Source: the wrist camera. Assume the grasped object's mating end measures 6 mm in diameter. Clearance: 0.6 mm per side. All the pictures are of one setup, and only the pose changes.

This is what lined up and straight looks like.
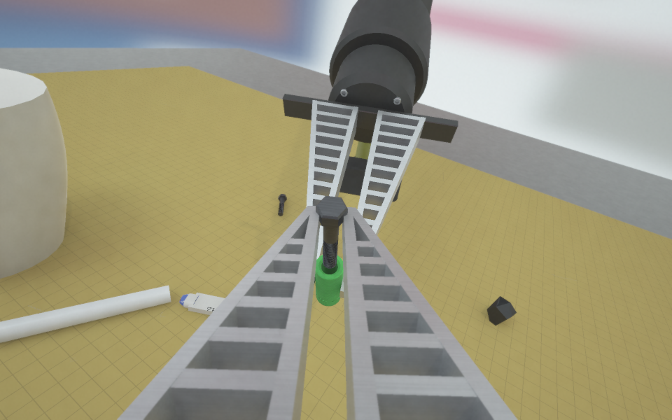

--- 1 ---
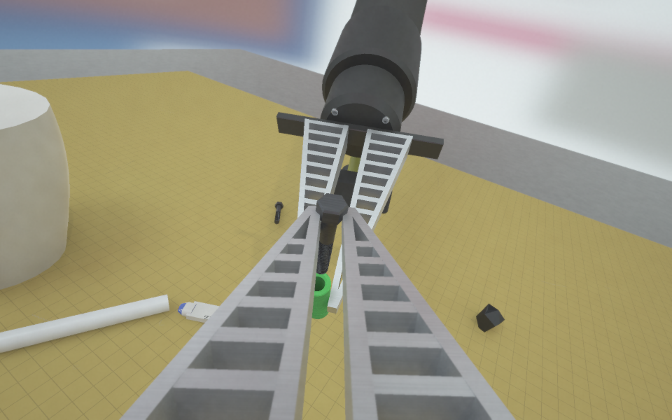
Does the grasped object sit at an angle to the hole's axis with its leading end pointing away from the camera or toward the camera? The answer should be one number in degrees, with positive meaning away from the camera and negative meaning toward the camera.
-7
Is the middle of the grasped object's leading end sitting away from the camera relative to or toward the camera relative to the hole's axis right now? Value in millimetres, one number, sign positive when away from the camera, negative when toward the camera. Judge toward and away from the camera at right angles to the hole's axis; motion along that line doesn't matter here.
-1.5
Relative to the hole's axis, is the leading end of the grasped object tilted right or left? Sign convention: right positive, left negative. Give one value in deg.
-6
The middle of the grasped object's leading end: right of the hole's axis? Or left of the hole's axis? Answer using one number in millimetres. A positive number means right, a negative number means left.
1.7

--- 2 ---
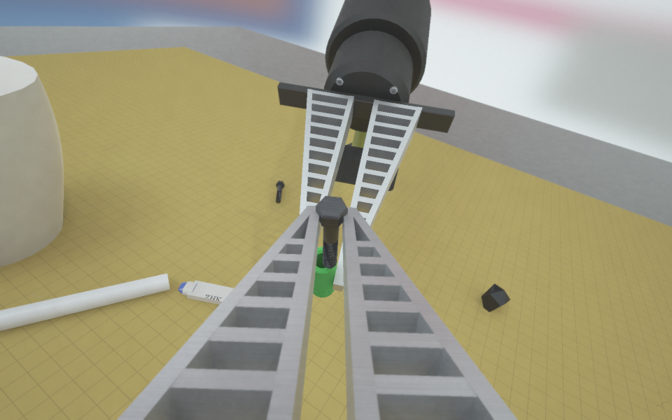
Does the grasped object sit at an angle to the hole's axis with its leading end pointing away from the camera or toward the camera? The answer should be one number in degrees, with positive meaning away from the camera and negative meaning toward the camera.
-3
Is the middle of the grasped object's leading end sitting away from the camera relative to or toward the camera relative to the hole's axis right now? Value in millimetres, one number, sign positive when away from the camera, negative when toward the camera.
-2.8
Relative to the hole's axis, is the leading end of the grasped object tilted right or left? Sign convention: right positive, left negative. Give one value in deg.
0
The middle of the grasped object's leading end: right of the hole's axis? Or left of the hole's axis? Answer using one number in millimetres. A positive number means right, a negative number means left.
3.1

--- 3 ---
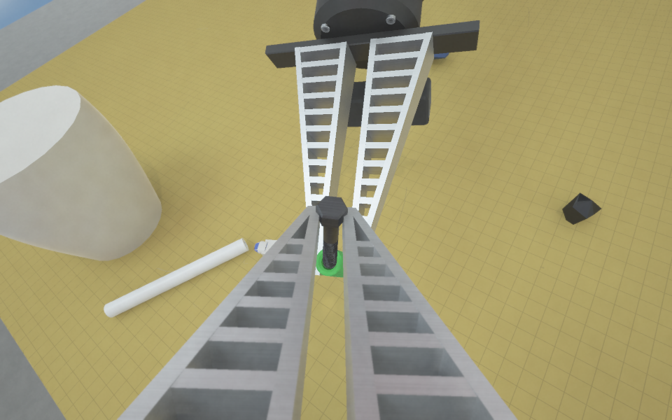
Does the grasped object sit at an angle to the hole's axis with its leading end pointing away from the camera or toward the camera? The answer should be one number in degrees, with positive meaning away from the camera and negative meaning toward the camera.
15
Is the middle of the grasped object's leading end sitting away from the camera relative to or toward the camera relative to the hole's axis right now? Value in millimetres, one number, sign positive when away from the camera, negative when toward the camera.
-4.0
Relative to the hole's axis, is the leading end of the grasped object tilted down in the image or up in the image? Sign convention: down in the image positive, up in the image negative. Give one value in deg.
28
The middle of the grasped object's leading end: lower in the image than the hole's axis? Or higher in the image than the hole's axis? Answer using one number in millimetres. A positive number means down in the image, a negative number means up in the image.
0.3
